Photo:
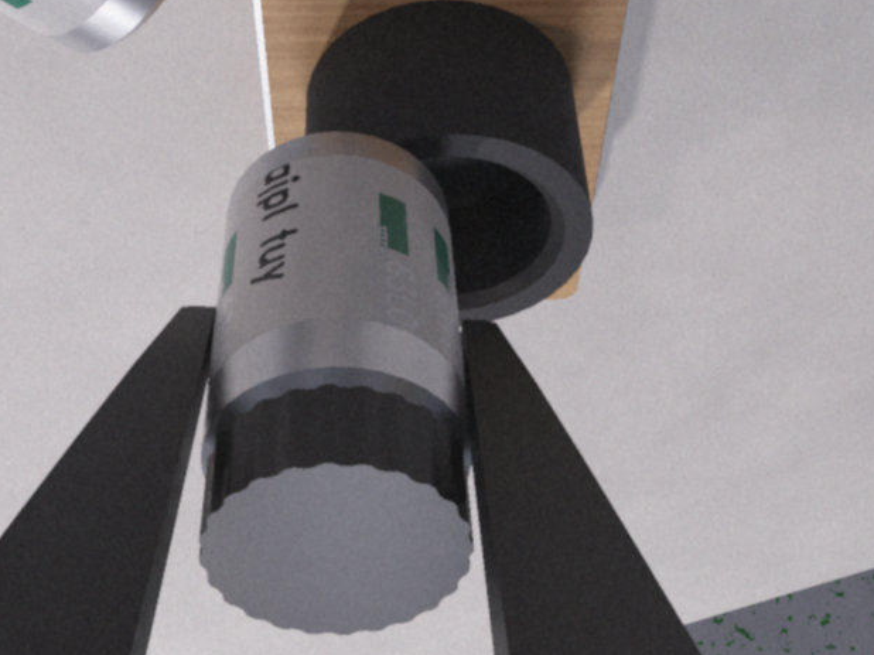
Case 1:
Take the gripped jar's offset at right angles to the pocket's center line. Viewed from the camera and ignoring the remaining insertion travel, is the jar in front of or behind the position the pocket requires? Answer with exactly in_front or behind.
in_front

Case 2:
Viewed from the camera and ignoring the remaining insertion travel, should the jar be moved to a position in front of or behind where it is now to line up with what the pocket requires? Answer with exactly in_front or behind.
behind

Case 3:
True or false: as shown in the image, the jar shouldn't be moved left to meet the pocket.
True

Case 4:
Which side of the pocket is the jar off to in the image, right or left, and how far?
Left, 17.2 mm

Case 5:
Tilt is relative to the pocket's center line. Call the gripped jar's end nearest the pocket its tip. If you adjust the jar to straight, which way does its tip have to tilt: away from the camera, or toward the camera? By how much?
Toward the camera, 10 degrees

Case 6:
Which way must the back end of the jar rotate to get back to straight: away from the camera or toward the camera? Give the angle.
Away from the camera, 10°
